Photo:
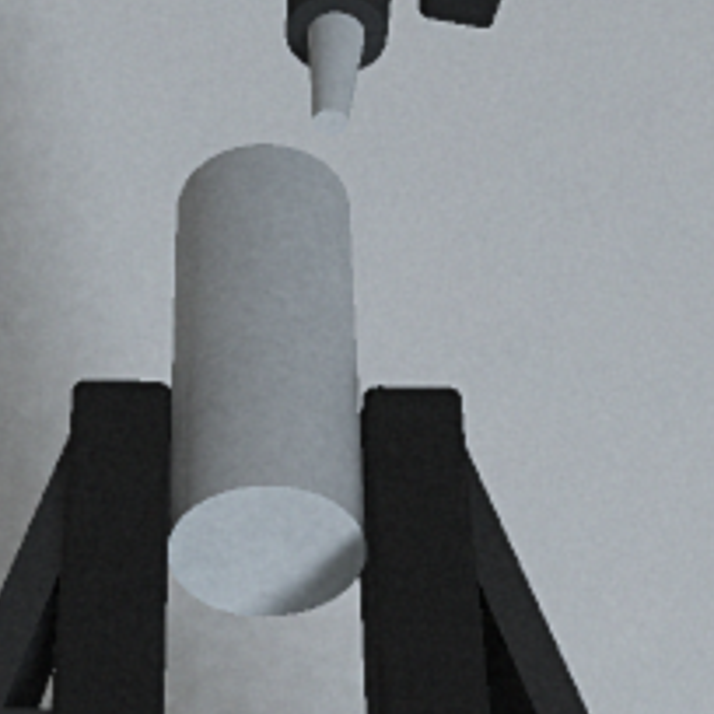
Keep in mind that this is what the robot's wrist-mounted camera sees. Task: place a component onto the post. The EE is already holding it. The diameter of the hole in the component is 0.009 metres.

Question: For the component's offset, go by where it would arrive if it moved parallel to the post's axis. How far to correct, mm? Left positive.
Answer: -4.0 mm
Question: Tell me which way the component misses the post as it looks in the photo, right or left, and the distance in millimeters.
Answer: Left, 4.0 millimeters
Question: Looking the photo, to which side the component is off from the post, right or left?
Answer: Left
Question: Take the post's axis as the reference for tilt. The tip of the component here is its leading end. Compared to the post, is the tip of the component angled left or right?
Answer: Left.
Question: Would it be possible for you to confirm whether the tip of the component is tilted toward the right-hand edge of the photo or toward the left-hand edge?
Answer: It is tilted toward the left-hand edge.
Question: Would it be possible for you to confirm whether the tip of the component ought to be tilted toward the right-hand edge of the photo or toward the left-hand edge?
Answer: It ought to be tilted toward the right-hand edge.
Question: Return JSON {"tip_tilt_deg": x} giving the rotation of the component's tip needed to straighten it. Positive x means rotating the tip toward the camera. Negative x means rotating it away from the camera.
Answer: {"tip_tilt_deg": 5}
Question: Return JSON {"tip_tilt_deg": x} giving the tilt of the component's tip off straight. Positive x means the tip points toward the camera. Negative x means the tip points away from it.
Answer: {"tip_tilt_deg": -5}
